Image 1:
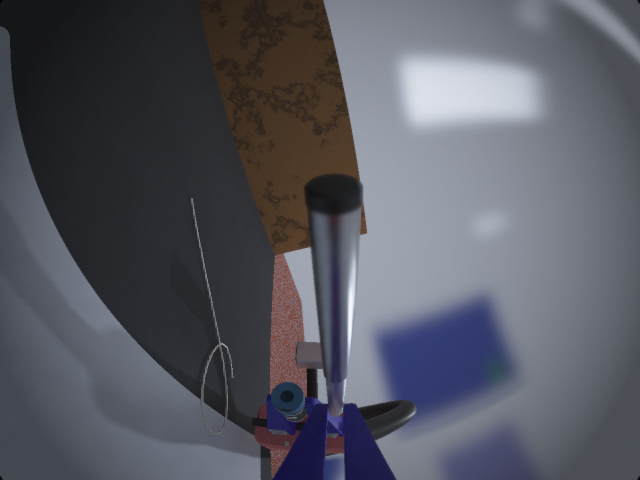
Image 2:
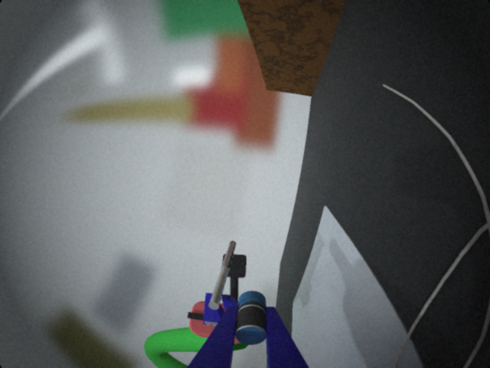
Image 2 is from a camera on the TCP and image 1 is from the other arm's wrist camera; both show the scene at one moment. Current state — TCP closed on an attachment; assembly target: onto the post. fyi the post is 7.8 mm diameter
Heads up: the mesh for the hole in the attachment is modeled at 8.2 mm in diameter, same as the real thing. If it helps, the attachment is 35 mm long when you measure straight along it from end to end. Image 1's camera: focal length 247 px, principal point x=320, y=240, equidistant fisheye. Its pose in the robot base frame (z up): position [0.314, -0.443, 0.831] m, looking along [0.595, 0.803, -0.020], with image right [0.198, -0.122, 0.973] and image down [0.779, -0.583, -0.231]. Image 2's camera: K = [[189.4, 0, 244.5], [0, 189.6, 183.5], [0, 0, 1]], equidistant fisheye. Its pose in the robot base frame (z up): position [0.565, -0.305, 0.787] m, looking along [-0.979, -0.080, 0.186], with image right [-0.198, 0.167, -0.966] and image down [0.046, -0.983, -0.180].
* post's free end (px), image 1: x=335, y=410
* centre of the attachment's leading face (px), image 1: x=286, y=396
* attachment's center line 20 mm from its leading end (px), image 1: x=291, y=405
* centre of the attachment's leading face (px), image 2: x=252, y=300
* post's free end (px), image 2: x=213, y=306
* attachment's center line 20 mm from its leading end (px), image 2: x=251, y=319
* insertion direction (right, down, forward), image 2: [0.05, -0.07, 1.00]
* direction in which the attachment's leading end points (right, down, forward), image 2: [0.05, -0.07, 1.00]
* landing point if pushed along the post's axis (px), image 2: x=252, y=300
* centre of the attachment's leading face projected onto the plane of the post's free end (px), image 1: x=286, y=396
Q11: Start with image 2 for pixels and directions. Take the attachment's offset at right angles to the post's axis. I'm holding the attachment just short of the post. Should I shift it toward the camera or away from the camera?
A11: I should shift it away from the camera.
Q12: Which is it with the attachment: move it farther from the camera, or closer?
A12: Move it farther from the camera, 11.9 mm.
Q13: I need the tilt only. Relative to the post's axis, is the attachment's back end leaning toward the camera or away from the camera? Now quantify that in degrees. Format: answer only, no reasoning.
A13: 0°
